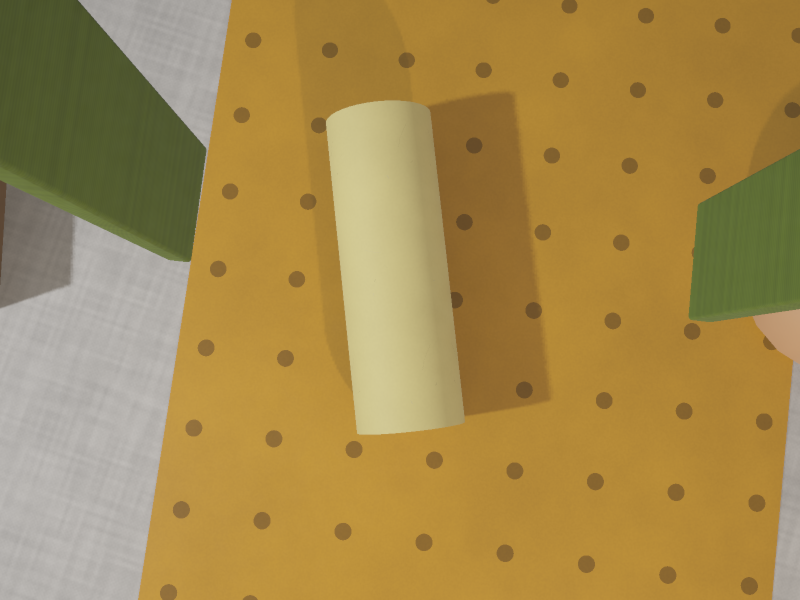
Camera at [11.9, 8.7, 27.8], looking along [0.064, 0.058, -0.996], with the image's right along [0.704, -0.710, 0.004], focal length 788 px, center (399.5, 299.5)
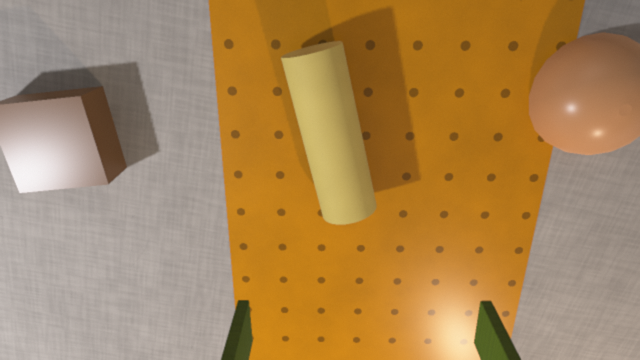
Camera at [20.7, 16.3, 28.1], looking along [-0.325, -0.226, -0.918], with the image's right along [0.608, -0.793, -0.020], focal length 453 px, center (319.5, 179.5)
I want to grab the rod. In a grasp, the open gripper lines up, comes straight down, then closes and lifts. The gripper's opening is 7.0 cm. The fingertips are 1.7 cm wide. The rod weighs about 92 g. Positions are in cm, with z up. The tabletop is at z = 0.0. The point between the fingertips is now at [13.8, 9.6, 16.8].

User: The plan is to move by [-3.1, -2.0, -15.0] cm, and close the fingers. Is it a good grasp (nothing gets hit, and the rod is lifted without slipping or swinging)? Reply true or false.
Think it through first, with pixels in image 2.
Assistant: Open fingertips: [286, 208] and [395, 208]
Their height above the table: 1.9 cm
Way in: clear.
The fingers overlap it by 1.7 cm from their tips.
Width at the pads: 3.6 cm
Once gripped, the pads press on it about 10° from head-on.
Weight: about 92 g
Center of mass: [331, 135], 4.9 cm horizontally from the middle of where it's gripped
The pads can hold that.
Answer: true

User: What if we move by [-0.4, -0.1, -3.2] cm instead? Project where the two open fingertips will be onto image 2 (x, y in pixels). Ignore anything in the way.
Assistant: [259, 272] and [444, 272]

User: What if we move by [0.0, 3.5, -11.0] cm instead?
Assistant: [229, 143] and [364, 142]
